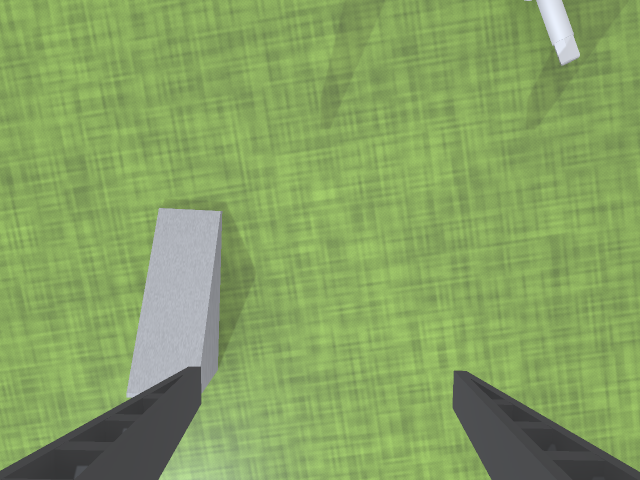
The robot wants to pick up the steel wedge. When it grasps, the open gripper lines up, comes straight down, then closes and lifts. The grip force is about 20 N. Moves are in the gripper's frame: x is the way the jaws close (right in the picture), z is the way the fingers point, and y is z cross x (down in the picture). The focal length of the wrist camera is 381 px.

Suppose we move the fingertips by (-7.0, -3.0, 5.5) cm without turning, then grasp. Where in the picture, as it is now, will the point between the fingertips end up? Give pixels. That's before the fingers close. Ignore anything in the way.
(182, 272)

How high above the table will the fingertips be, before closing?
1.0 cm

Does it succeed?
Yes.

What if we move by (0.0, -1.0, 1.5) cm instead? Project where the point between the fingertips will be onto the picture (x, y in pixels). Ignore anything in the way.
(326, 343)

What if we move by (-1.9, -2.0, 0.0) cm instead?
(270, 328)

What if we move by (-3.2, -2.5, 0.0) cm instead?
(231, 315)
